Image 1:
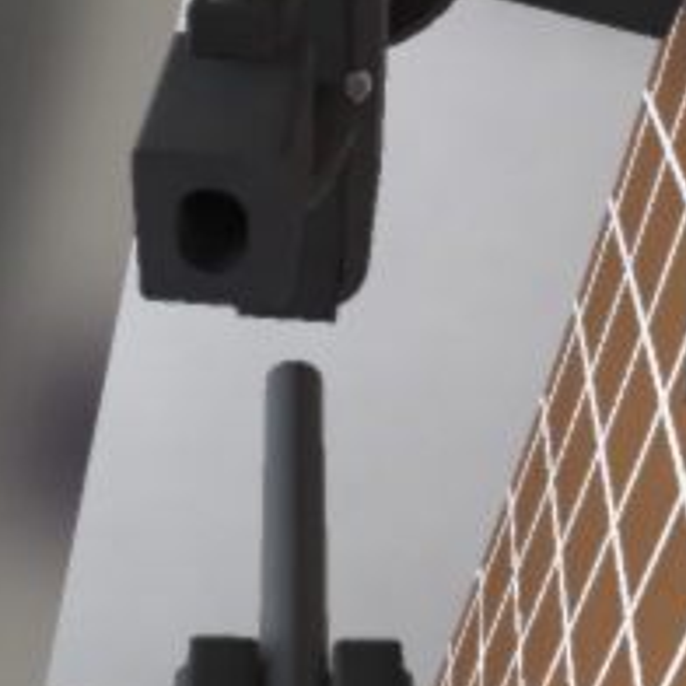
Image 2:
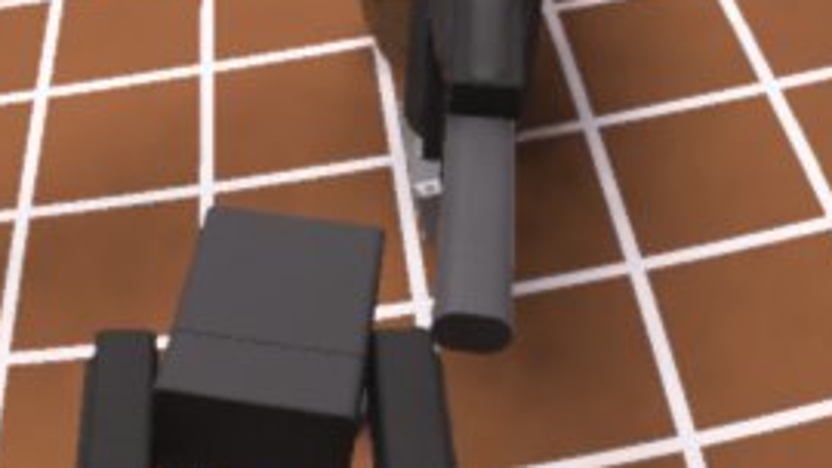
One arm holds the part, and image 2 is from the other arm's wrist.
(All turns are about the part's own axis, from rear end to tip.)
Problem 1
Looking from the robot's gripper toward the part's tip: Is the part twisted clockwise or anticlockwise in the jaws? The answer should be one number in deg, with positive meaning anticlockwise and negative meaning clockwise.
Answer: 3
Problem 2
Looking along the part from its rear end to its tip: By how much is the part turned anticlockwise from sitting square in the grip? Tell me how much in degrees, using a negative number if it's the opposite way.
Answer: 3
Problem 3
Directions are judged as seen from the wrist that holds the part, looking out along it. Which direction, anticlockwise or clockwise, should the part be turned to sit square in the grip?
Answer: clockwise
